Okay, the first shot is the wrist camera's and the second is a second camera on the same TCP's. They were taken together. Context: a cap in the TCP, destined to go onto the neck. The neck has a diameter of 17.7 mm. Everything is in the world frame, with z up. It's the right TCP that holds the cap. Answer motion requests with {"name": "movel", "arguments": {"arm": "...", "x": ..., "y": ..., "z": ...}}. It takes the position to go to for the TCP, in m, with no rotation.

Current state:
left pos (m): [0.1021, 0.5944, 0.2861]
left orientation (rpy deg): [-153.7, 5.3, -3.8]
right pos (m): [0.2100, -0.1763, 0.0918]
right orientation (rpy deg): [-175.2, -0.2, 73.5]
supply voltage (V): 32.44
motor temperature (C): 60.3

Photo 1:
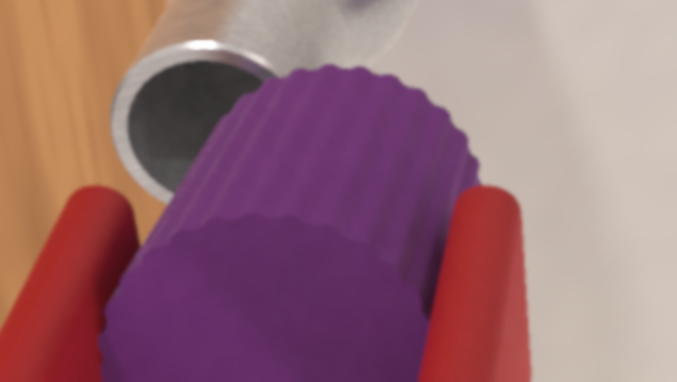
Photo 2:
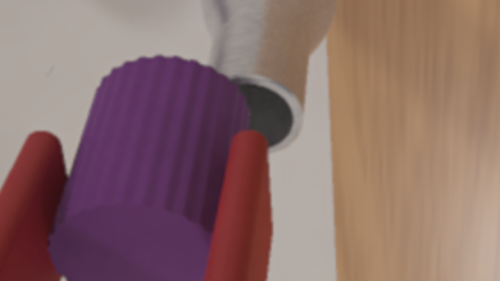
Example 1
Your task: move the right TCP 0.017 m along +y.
{"name": "movel", "arguments": {"arm": "right", "x": 0.2100, "y": -0.1593, "z": 0.0918}}
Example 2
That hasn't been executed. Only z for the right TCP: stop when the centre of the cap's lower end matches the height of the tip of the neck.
{"name": "movel", "arguments": {"arm": "right", "x": 0.2100, "y": -0.1763, "z": 0.0886}}
